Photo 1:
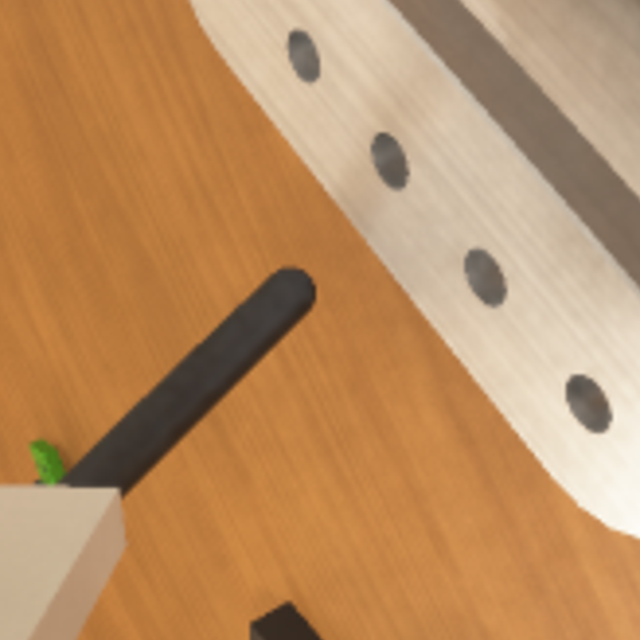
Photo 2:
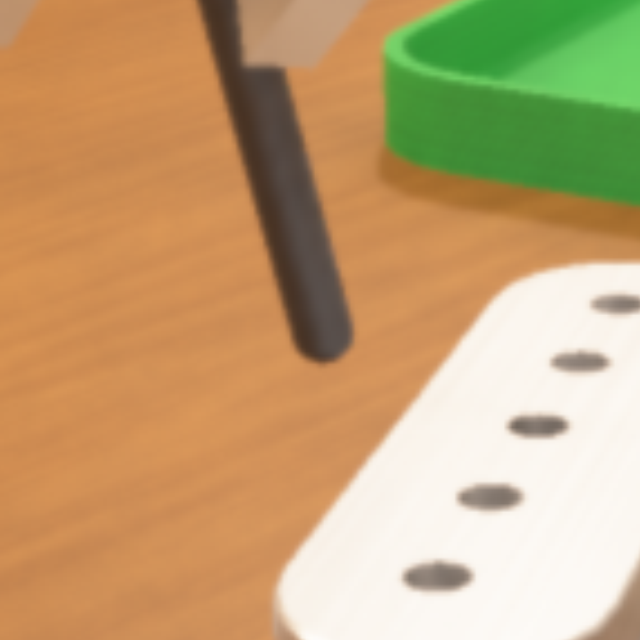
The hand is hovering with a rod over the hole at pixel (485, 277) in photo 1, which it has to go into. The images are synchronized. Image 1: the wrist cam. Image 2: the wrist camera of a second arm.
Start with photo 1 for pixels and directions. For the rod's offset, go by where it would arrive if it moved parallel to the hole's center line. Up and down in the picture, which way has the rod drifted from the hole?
Up
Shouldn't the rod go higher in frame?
No
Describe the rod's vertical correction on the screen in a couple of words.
Move it down
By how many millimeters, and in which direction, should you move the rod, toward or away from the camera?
23.8 mm toward the camera
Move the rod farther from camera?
No
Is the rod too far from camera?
Yes
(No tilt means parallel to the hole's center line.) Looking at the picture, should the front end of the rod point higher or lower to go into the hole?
lower
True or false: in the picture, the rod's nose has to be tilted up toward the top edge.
False
